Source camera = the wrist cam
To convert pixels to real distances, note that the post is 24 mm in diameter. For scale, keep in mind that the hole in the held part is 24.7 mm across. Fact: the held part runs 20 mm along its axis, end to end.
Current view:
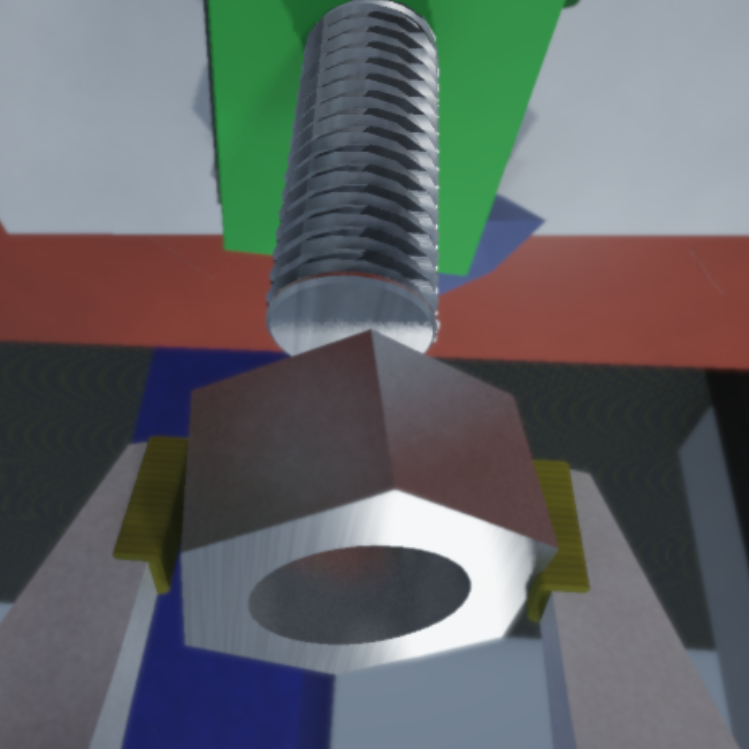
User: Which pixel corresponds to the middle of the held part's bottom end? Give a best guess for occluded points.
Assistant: [344, 445]
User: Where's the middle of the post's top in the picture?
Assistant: [350, 332]
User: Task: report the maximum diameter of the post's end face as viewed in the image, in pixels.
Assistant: 162
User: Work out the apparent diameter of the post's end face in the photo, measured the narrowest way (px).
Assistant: 89
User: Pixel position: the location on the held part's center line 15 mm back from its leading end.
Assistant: [355, 554]
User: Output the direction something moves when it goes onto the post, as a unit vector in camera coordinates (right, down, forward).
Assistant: [0.08, -0.82, 0.56]
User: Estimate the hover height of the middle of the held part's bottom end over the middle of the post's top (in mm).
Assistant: 14.5
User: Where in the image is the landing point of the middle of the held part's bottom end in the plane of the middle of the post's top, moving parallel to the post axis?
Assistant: [352, 350]
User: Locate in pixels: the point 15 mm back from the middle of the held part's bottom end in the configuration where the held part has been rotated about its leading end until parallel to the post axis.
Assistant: [336, 562]
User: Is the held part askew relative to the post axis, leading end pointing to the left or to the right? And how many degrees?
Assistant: 8° left
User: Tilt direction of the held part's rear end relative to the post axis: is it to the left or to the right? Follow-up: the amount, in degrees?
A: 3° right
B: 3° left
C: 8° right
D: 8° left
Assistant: C
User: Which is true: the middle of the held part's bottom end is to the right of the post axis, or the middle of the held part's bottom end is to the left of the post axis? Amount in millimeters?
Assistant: 0.4 mm right
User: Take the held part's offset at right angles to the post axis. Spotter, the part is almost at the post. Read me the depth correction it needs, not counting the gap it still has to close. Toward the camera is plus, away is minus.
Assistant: +4.6 mm
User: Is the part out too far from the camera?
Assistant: Yes
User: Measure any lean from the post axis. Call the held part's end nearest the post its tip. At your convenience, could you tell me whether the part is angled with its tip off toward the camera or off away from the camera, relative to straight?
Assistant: Away
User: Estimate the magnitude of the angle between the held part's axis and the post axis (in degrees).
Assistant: 13
